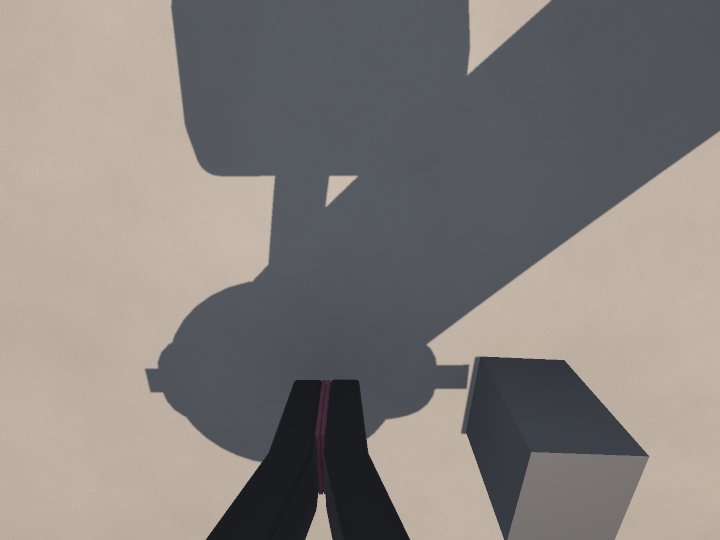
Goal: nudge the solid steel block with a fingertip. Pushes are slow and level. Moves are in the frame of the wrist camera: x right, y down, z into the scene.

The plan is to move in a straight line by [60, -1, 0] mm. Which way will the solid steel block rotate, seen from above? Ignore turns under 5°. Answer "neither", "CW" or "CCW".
CW
